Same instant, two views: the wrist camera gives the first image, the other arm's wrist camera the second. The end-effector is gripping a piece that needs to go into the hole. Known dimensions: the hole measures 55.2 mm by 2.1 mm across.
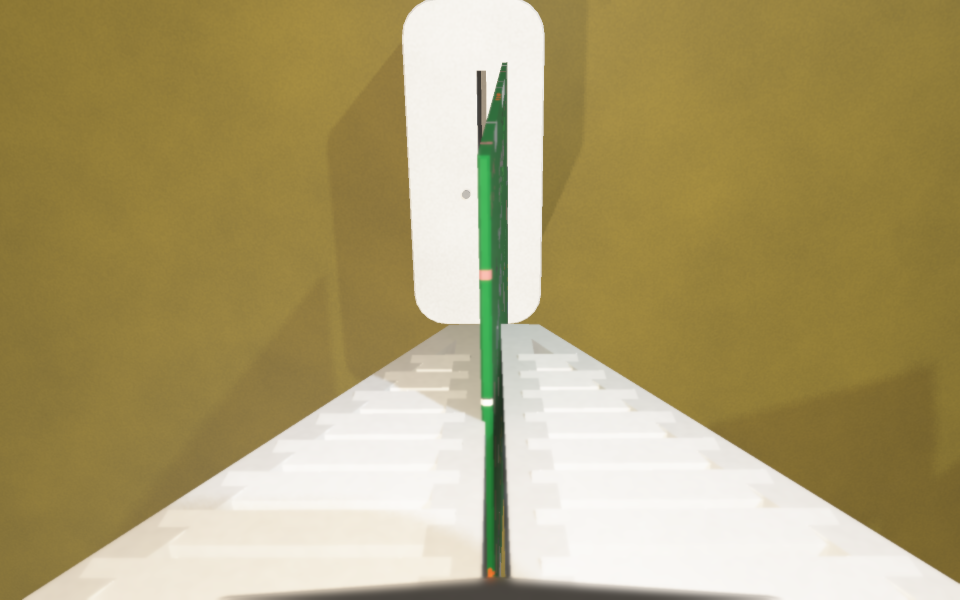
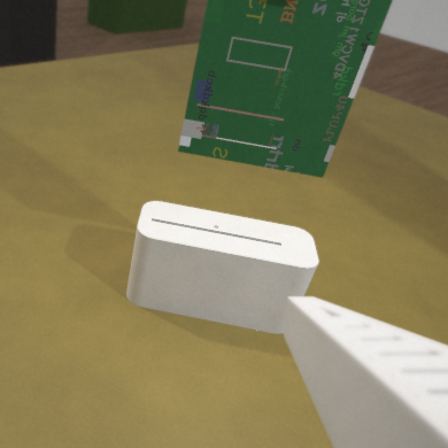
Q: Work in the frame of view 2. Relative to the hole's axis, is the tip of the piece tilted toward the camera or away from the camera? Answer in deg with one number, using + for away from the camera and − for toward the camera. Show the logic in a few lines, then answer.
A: If it were straight, the piece would be seen about 67° from end-on
It's seen about 68° from end-on
Its tail end leans 68 - 67 = 1° away from the camera, so its tip points toward the camera
=> -1
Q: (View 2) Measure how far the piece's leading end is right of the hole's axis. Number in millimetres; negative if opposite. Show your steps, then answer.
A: Tip at (249, 164), hole at (216, 231)
Gap along the axis ≈ 34.5 mm
Pushed straight in, it lands at (227, 240)
Its miss has a component of 13.0 px right
Scale that way ≈ 2.43 px/mm
Offset = 13.0 / 2.43 = 5.3 mm
=> +5.3
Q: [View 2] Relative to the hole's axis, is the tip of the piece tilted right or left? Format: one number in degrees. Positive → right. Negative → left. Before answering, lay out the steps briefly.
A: Tip at (249, 164)
50 mm back along its center line: (292, 16)
If it were straight, that would be at (293, 16)
The difference has a component of 0.7 px left
At about 3.28 px/mm, that's 0.7 / 3.28 = 0.2 mm
Its tail end leans asin(0.2 / 50) = 0° that way
=> 0
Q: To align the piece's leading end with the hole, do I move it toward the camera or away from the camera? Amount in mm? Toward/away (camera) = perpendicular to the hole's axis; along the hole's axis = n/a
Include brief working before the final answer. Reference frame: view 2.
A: View 2: tip at (249, 164), hole at (216, 231)
View 1: tip at (505, 212), hole at (482, 194)
Let g be the gap along the axis, d the offset away from view 2's camera, and s the offset to the right in view 2
s ≈ 5.3 mm
In view 2 it looks 27.2 mm out along the axis: 0.86 g + 0.52 d - 0.01 s = 27.2
In view 1 it looks 4.6 mm across the axis (right is positive): -1.0 d + 0.01 s = 4.6
Solving: g = 34.4 mm, d = -4.5 mm
=> Away, 4.5 mm
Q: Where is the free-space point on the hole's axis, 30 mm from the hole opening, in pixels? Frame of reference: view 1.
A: (478, 230)
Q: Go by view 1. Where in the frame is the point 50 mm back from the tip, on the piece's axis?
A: (498, 316)
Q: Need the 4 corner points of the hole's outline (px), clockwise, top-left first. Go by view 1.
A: (476, 71), (486, 71), (488, 303), (480, 303)
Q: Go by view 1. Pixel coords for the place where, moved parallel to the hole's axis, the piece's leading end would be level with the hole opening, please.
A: (505, 173)
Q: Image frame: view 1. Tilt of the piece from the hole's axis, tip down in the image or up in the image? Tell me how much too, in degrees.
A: 0 degrees
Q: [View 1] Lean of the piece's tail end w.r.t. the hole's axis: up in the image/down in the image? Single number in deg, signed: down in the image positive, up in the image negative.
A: 0
